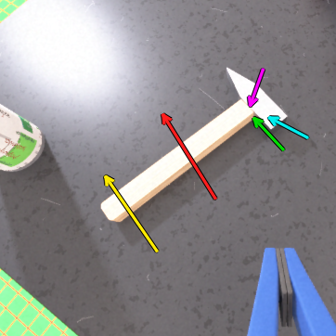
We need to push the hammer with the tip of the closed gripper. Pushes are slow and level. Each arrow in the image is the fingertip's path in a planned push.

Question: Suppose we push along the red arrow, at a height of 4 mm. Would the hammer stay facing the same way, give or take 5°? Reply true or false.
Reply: false
